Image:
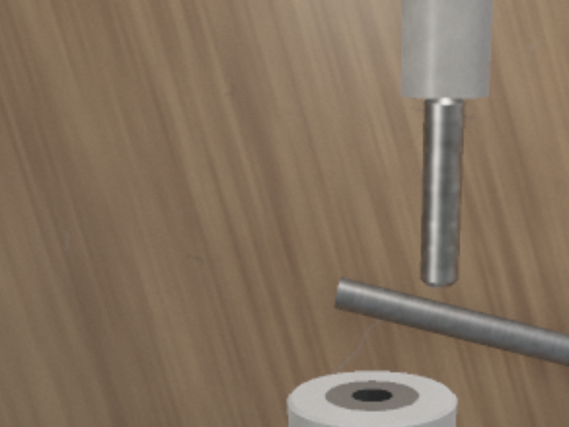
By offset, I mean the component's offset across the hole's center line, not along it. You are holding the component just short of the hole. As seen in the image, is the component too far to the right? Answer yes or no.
Yes
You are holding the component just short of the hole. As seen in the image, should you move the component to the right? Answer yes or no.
No
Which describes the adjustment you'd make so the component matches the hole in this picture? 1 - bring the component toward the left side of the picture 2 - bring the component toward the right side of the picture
1
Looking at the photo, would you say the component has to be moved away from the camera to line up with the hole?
No
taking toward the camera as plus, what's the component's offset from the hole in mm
-2.7 mm
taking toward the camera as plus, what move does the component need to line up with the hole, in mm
+2.7 mm
